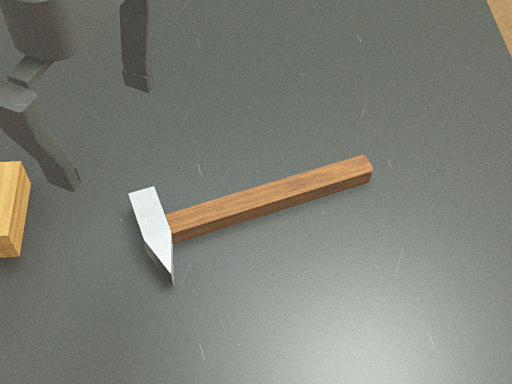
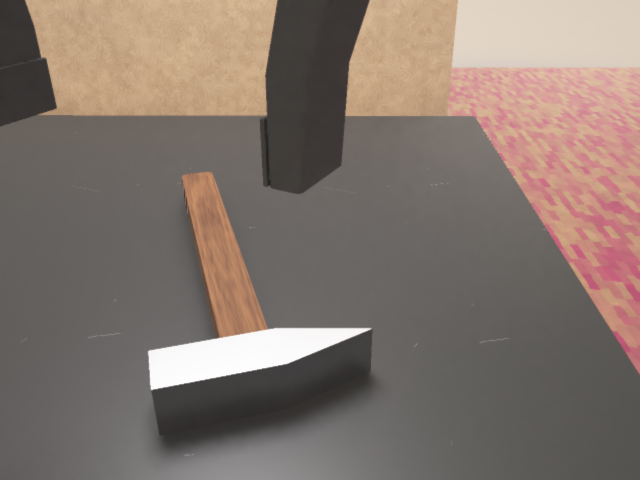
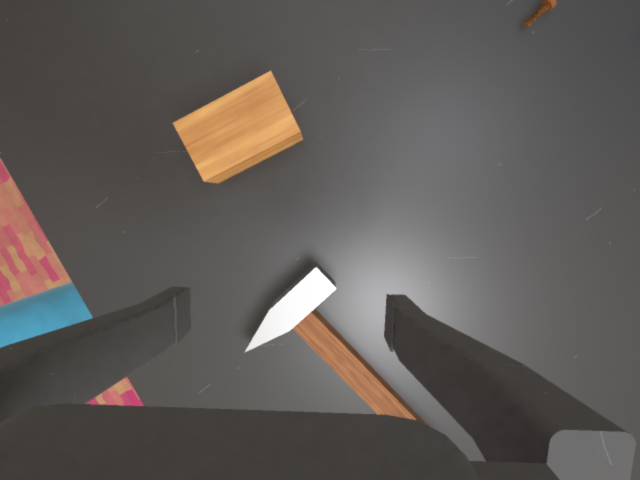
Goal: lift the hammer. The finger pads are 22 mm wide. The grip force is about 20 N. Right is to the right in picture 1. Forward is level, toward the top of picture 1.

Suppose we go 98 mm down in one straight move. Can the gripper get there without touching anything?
Yes
